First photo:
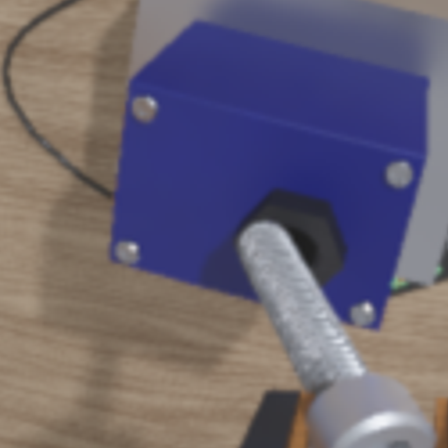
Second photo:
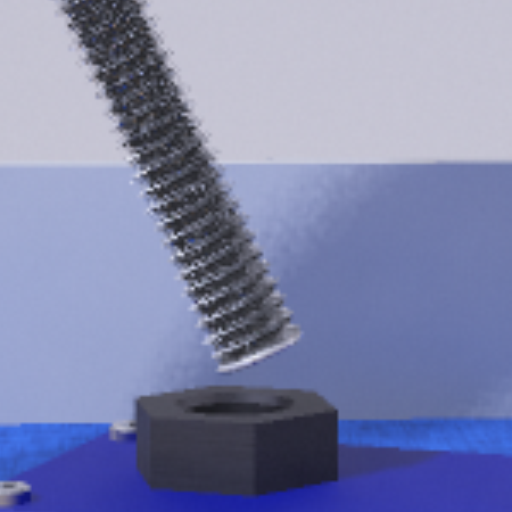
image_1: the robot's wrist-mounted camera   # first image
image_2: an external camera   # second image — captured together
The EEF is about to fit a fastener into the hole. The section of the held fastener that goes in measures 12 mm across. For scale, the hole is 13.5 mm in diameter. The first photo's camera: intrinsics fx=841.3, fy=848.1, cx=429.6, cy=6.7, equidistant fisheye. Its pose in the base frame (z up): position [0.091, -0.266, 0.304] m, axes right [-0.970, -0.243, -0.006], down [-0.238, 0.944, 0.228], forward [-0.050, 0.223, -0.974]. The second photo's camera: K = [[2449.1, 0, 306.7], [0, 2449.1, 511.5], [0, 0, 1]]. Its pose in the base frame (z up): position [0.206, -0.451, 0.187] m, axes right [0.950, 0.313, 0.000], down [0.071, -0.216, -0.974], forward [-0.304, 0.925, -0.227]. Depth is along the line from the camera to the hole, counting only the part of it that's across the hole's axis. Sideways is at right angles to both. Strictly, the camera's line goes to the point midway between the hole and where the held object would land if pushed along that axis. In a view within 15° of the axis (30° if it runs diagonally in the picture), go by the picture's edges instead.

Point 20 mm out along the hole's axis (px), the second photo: (233, 248)
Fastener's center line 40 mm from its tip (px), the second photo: (126, 58)
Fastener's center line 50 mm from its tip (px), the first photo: (329, 368)
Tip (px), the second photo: (261, 355)
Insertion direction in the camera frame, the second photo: [0.00, 0.97, 0.23]

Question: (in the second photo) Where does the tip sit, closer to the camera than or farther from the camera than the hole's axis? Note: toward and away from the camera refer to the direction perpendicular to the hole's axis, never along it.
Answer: Closer

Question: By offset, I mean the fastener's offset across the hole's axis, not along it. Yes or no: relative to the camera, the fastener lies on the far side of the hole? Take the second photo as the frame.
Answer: No

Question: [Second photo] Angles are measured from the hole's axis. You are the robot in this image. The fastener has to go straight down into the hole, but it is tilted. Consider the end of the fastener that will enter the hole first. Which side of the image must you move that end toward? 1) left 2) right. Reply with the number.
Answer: 1

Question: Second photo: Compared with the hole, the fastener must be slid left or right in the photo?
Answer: Left

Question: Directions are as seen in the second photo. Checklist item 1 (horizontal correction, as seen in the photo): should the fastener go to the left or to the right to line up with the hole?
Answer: Left
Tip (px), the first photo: (263, 244)
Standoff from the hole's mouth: 7.4 mm
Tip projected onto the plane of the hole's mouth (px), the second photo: (261, 413)
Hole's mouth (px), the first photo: (287, 254)
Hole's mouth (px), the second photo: (234, 403)
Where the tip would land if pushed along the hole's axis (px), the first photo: (268, 229)

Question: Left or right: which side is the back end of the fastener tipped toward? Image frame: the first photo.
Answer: Right

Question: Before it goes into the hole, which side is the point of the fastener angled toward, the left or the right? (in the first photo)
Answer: It's angled toward the left.
